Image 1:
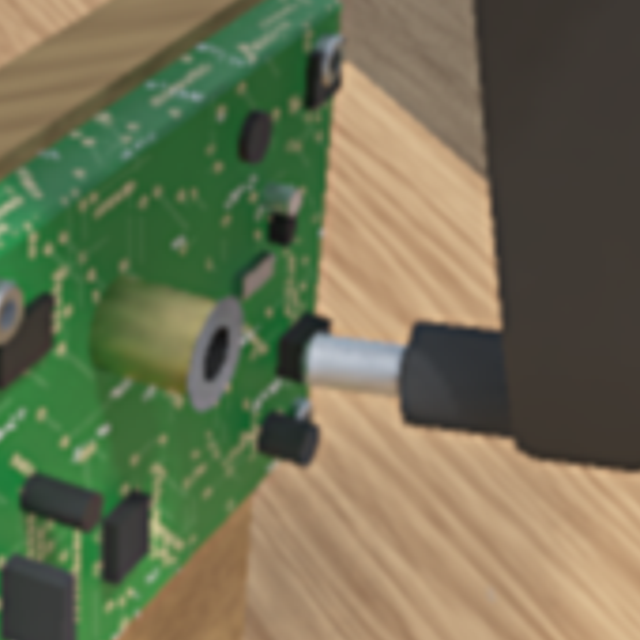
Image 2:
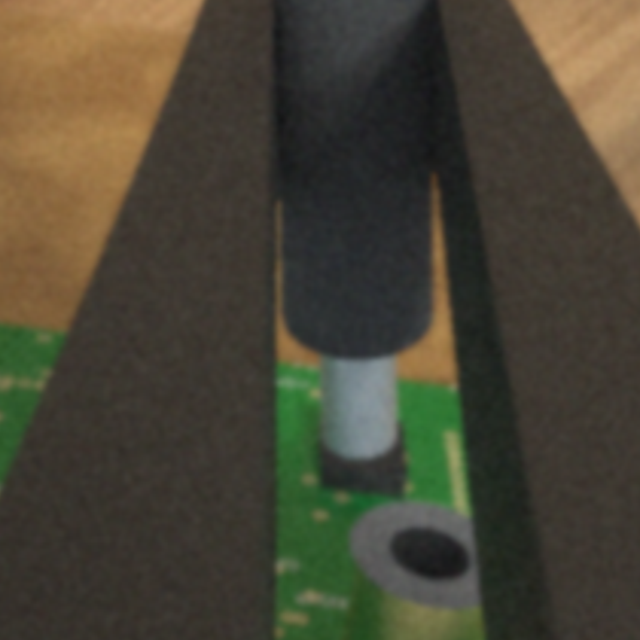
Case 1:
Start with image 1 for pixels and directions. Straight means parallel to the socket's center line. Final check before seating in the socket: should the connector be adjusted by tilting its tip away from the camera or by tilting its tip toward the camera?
It should be adjusted by tilting its tip 6.6° away from the camera.
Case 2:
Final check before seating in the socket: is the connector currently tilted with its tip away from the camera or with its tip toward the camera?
It is tilted with its tip 6.6° toward the camera.
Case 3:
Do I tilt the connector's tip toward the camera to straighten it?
No.
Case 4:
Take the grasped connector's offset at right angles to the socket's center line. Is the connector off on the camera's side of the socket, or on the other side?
the other side
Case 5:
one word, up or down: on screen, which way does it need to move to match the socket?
down
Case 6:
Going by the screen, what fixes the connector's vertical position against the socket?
Bring it lower
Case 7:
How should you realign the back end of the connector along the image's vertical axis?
Tilt it down
